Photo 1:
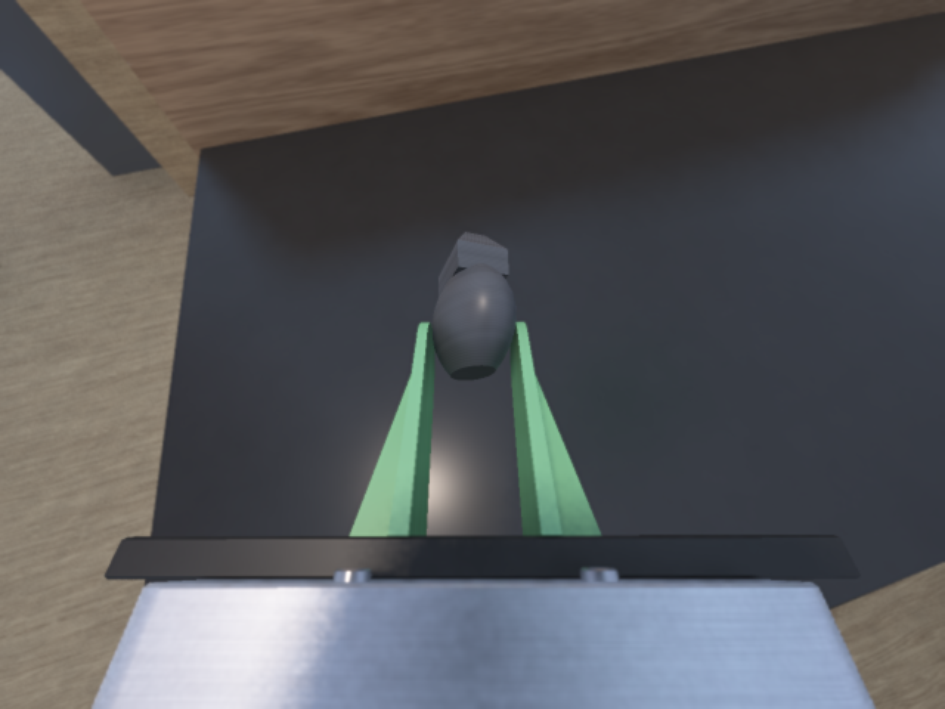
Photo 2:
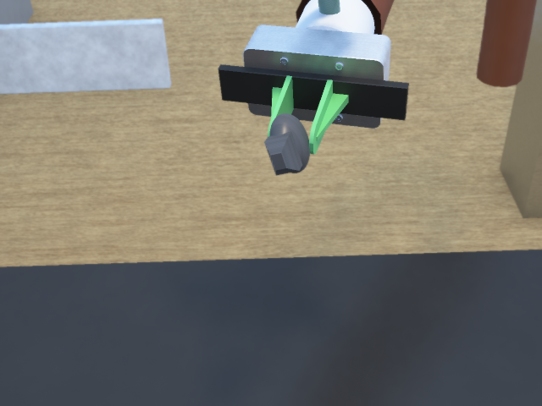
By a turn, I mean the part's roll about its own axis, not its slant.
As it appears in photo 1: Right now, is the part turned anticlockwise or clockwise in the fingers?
clockwise

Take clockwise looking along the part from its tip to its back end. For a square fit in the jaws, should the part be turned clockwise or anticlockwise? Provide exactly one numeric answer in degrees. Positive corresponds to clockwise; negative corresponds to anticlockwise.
20
